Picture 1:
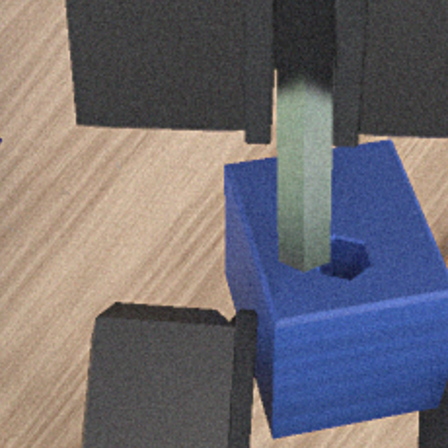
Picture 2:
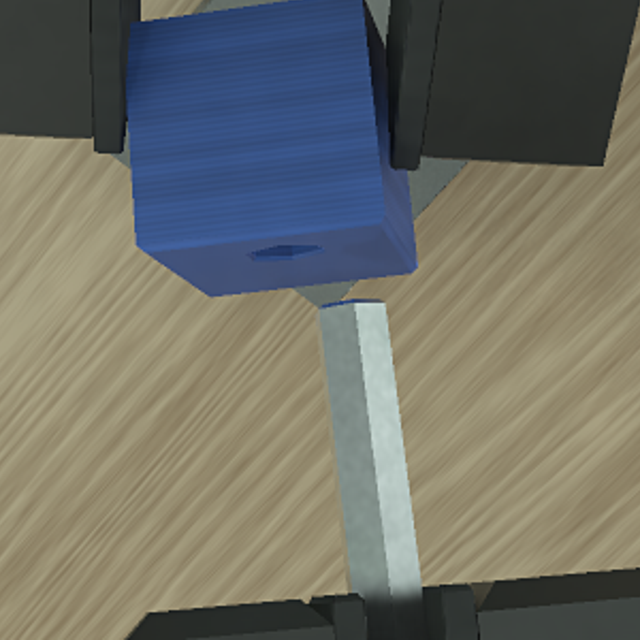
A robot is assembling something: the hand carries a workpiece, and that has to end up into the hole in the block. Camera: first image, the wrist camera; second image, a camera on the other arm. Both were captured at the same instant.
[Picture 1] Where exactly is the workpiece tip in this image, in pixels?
(304, 253)
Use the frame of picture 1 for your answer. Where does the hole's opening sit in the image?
(342, 256)
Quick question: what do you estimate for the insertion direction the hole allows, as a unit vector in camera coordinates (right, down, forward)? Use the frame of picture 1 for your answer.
[-0.04, 0.76, 0.65]
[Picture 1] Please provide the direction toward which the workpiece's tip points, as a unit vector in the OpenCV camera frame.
[-0.02, 0.75, 0.66]
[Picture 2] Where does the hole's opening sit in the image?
(285, 253)
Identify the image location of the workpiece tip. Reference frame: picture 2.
(349, 304)
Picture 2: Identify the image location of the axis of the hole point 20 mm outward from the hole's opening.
(309, 518)
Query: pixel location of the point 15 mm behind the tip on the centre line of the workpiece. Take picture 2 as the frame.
(374, 511)
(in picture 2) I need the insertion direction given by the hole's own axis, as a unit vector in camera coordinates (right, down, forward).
[-0.09, -0.95, 0.29]
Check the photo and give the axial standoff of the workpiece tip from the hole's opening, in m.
0.005 m
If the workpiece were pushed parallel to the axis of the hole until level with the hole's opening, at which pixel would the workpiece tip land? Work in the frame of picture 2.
(342, 238)
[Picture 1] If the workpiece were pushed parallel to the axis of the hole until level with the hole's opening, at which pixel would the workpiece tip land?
(303, 288)
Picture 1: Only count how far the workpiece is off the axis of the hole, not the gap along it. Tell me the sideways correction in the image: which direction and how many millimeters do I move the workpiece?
Right, 4 mm
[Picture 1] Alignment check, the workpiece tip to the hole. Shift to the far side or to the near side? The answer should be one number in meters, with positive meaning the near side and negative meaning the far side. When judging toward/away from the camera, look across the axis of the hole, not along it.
-0.005
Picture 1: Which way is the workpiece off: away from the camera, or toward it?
toward
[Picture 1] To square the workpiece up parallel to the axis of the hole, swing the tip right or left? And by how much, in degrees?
Left, 1.3 deg
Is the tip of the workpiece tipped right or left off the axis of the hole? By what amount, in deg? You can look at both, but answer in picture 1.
Right, 1.3 deg
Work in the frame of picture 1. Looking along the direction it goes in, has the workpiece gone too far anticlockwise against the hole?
No
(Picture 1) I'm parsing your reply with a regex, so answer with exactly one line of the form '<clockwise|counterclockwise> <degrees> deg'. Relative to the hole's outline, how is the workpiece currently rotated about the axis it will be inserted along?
clockwise 15.2 deg
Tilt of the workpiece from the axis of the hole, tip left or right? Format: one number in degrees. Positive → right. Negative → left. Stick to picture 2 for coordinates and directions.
-1.3
